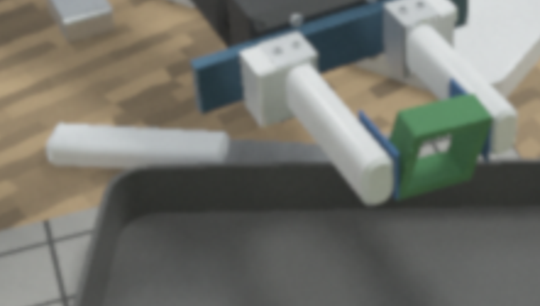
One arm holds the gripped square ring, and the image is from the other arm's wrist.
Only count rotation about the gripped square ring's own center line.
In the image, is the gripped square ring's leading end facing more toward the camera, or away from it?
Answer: toward

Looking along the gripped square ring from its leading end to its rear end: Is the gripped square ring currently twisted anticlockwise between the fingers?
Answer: no
